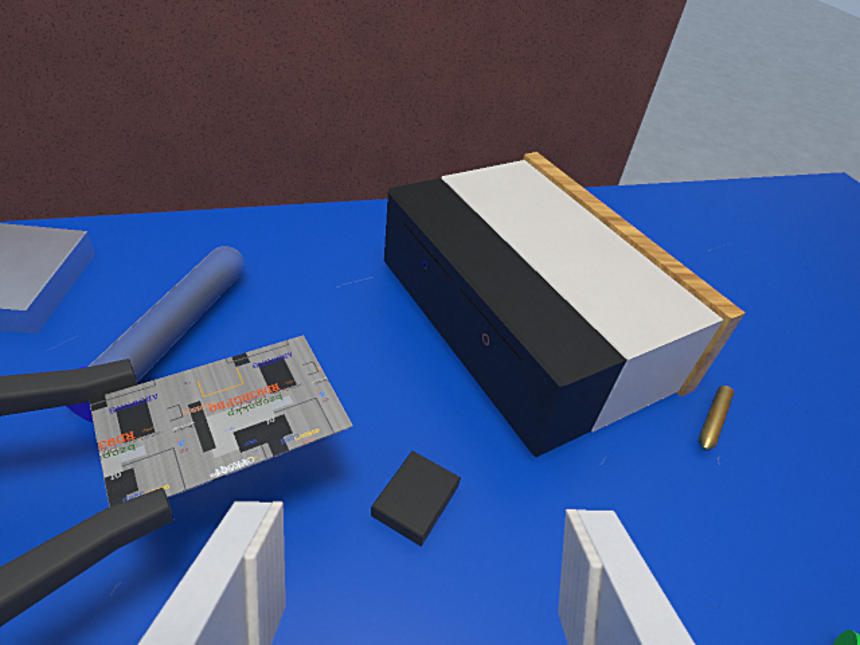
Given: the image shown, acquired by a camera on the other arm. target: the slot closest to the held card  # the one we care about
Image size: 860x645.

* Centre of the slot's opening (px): (489,323)
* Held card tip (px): (326,378)
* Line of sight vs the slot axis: 60°
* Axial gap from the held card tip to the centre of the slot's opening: 82.8 mm
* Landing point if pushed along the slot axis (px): (489,323)
